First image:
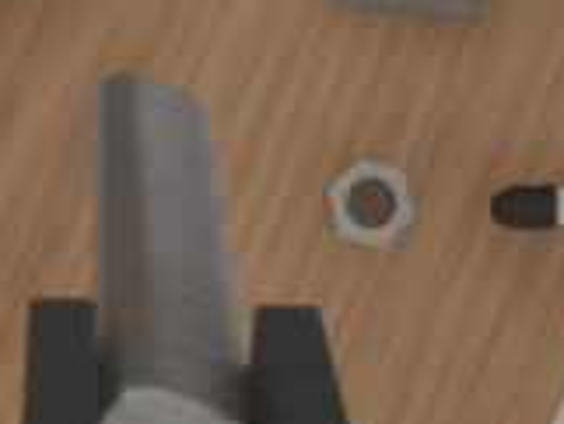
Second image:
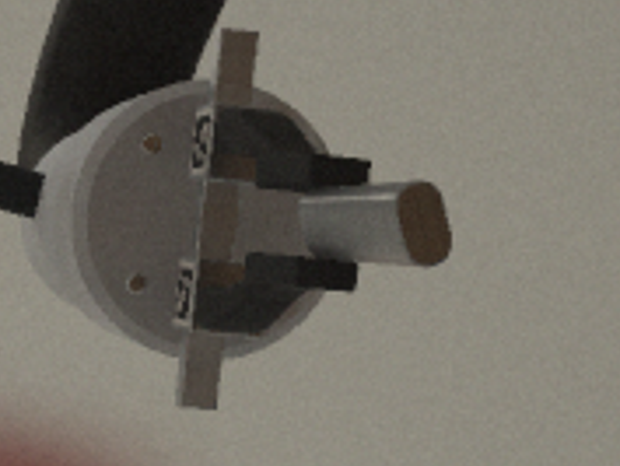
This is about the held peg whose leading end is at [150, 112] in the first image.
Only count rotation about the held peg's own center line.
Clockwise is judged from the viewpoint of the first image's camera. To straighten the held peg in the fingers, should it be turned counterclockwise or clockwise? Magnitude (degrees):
21.4° counterclockwise
